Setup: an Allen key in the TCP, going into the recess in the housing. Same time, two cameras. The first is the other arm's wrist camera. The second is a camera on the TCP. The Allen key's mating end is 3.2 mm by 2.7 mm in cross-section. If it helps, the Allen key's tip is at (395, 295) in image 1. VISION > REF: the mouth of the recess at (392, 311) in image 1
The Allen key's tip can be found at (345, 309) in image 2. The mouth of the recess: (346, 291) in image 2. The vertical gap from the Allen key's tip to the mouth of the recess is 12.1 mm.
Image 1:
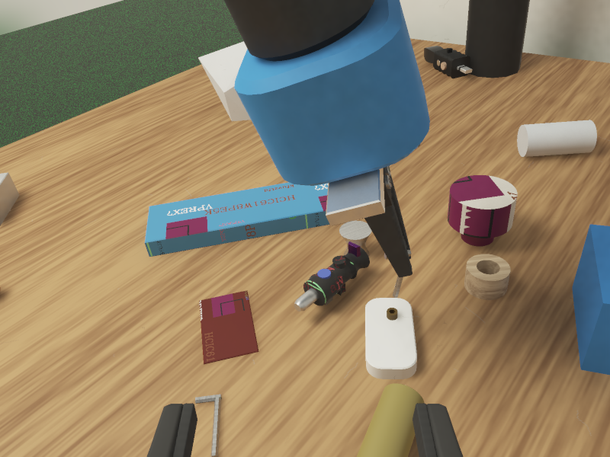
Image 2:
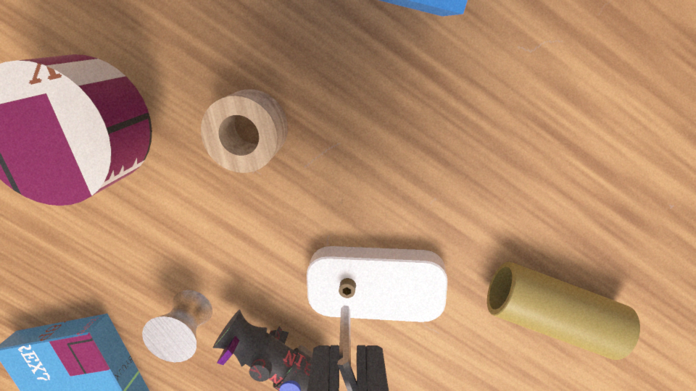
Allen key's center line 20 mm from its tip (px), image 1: (402, 269)
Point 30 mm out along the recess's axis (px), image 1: (392, 268)
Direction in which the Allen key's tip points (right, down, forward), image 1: [-0.06, 0.74, 0.67]
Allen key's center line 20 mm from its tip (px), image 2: (345, 342)
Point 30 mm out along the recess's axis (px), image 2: (335, 351)
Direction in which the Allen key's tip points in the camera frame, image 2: [0.00, -0.21, 0.98]
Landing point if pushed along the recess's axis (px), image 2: (349, 287)
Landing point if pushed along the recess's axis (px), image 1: (394, 312)
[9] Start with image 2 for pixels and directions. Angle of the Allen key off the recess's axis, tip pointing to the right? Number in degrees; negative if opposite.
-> -4
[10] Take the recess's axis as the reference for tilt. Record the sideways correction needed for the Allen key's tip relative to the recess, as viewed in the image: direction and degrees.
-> Right, 4°
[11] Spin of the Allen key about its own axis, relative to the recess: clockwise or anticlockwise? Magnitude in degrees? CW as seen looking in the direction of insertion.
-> Unclear from this view: probably between 2 degrees anticlockwise and 33 degrees anticlockwise. I'd look again from closer, or from another side.
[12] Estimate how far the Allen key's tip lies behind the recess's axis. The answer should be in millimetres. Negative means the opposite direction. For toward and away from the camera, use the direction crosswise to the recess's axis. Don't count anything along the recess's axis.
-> -1.5
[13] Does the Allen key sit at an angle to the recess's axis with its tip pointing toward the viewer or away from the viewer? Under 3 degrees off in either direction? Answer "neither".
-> Away
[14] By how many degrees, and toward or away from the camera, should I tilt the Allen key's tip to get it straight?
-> 10 degrees, toward the camera.
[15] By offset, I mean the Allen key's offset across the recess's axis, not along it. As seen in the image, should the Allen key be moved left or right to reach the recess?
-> Left
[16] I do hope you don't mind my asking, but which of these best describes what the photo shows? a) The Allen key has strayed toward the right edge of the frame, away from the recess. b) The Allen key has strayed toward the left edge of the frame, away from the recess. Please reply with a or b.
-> a
